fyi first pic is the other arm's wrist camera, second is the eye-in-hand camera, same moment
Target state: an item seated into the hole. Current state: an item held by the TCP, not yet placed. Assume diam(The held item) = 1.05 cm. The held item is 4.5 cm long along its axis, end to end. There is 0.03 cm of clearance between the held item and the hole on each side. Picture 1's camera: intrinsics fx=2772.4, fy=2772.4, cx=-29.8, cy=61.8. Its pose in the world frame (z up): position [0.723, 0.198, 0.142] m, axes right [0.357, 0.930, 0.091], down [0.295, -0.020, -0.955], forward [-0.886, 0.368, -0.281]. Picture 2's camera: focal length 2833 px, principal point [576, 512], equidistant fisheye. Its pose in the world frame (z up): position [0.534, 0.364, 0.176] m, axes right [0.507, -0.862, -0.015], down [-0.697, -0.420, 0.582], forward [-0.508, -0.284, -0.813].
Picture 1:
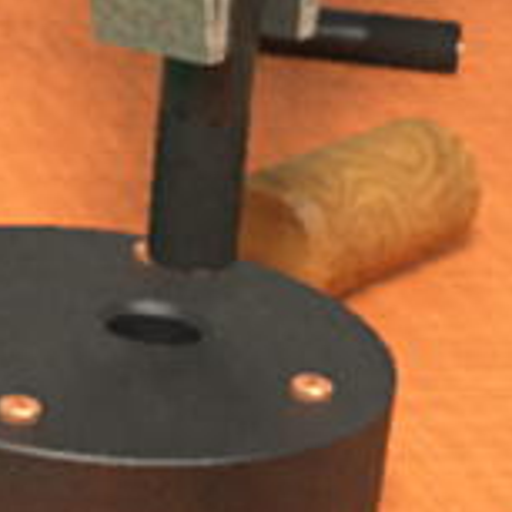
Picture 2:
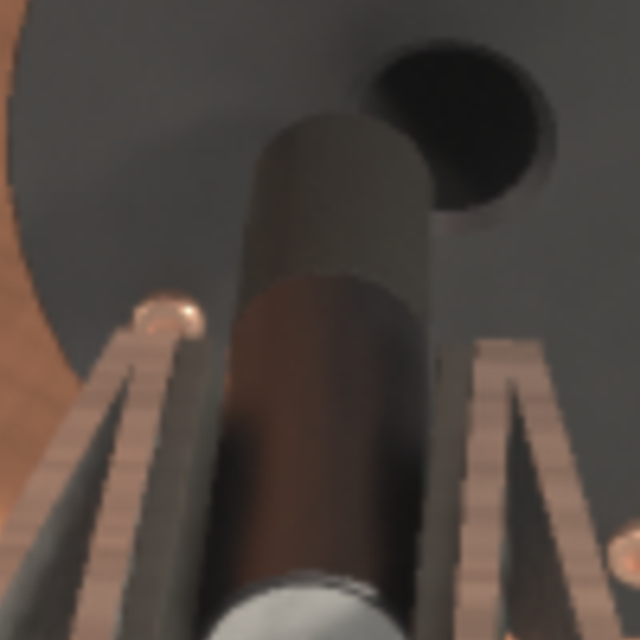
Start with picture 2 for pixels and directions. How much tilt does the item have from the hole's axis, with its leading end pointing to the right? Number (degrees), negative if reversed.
-3
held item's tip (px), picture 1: [191, 257]
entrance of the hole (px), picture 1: [154, 322]
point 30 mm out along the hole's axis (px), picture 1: [184, 70]
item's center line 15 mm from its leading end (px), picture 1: [202, 134]
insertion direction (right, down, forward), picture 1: [-0.09, 0.96, 0.28]
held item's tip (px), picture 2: [341, 189]
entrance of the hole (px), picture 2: [445, 139]
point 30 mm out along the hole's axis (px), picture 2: [413, 419]
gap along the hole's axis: 6.7 mm
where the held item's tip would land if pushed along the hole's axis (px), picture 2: [351, 135]
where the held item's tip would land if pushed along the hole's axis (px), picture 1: [184, 311]
